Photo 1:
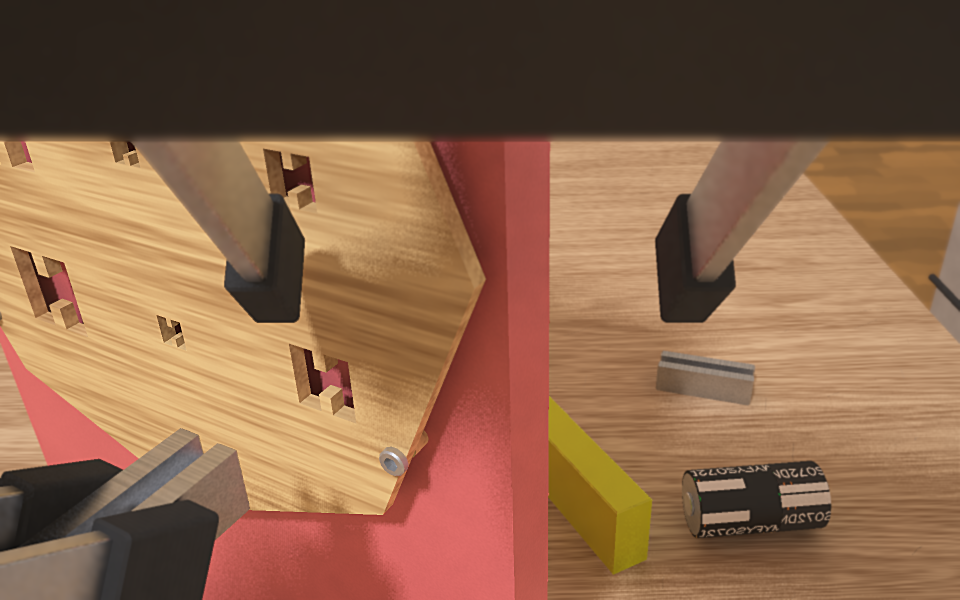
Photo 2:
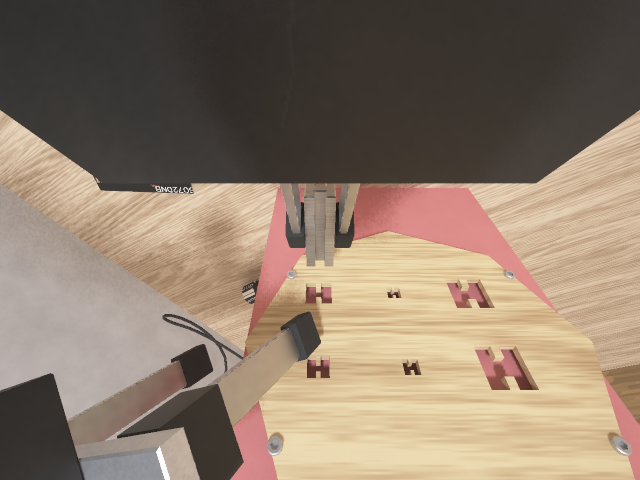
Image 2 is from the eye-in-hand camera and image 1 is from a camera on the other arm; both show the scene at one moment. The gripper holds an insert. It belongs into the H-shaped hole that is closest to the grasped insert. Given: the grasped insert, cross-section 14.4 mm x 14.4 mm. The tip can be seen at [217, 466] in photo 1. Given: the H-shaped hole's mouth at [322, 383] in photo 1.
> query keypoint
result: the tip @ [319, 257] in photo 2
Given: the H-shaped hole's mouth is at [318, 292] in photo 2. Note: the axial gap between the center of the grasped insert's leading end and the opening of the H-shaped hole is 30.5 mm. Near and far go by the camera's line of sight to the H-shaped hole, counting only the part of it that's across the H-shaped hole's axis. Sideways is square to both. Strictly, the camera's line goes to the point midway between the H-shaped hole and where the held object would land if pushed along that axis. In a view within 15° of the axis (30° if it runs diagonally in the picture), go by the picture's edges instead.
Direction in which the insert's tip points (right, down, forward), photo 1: [0.50, -0.45, 0.74]
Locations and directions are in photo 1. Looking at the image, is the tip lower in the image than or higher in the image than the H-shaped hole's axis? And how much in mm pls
0.4 mm higher
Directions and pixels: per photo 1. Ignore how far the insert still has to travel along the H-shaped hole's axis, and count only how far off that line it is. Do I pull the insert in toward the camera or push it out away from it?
Pull it in toward the camera, 0.8 mm.
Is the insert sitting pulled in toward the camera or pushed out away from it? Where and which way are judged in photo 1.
Pushed out away from the camera, 0.8 mm.
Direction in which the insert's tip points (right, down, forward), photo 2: [0.00, 0.75, 0.66]
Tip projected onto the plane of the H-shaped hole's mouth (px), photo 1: [319, 383]
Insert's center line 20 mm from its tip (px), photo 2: [319, 230]
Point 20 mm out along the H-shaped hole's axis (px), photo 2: [318, 271]
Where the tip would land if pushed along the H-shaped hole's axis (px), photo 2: [320, 292]
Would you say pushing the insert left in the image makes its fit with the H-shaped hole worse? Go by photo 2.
No
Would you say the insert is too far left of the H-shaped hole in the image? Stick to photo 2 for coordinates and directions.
No
